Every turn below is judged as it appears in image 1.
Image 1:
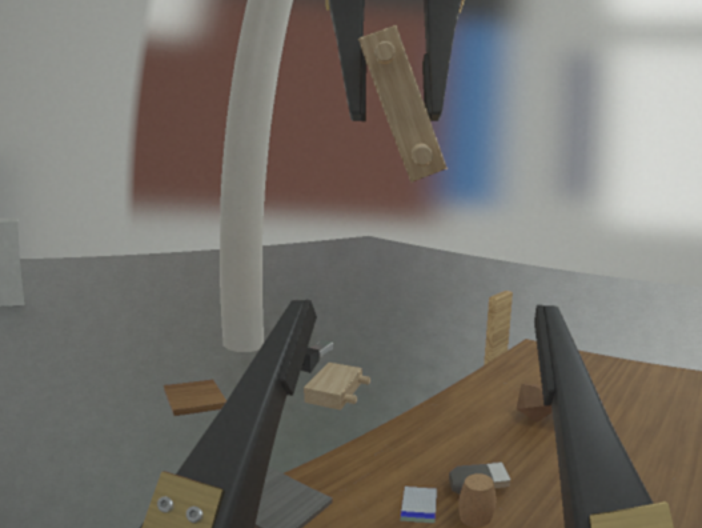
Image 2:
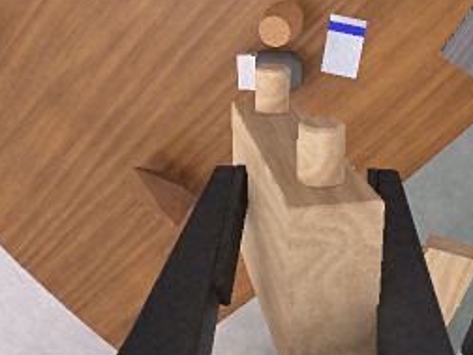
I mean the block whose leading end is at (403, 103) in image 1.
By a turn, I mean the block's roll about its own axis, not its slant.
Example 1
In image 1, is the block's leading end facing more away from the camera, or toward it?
toward
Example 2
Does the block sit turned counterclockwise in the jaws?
yes
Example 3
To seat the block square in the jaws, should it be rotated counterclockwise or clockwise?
clockwise
